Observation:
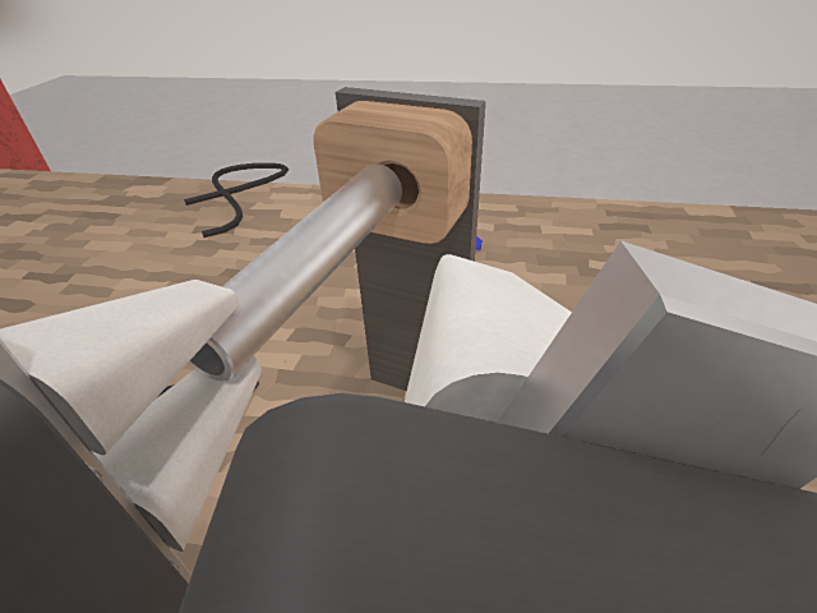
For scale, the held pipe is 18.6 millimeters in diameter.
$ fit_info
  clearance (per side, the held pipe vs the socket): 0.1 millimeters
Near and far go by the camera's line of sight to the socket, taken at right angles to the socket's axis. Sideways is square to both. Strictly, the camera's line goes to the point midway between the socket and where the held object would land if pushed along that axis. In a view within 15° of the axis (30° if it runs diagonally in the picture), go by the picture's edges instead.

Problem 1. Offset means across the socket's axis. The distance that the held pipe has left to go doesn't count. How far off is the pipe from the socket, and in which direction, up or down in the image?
4 mm up

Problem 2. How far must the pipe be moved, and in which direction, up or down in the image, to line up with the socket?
4 mm down

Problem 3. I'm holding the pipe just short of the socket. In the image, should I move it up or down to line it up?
down

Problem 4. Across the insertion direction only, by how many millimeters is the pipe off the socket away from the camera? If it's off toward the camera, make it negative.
+4 mm

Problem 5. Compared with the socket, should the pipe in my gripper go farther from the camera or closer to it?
It should go closer to the camera.

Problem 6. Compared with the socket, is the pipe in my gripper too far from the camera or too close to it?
It's too far from the camera.
